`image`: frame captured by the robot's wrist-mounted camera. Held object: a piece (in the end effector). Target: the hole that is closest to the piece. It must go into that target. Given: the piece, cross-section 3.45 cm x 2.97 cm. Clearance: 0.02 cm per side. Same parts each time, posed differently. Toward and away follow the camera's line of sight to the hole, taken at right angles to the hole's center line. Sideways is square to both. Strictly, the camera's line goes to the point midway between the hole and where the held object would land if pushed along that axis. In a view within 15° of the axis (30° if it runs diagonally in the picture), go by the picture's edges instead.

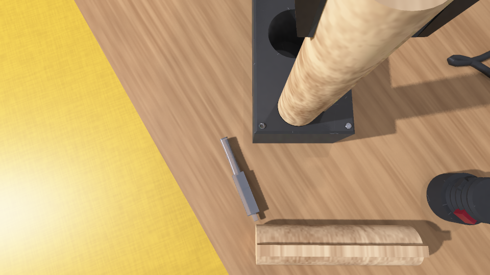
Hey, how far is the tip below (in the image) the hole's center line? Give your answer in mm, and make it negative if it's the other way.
0.0
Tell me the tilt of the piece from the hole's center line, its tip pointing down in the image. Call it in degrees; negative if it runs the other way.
0
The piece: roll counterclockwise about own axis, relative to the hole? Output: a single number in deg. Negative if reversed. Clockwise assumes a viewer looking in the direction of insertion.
0

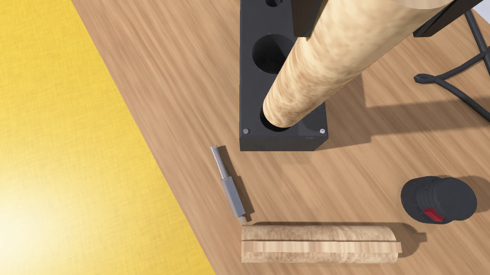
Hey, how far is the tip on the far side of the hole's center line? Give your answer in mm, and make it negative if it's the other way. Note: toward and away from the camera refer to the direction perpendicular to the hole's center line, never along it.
-4.3
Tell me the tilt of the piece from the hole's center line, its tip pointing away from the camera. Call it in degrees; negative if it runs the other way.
3
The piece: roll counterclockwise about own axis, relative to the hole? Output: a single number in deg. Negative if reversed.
1

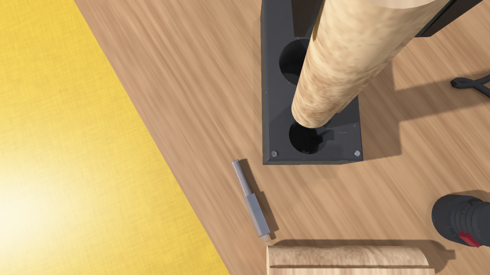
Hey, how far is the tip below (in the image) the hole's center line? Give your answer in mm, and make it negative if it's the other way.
-17.5
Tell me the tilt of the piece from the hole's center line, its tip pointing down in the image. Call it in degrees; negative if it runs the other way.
1
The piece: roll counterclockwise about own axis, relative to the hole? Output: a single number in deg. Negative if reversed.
0
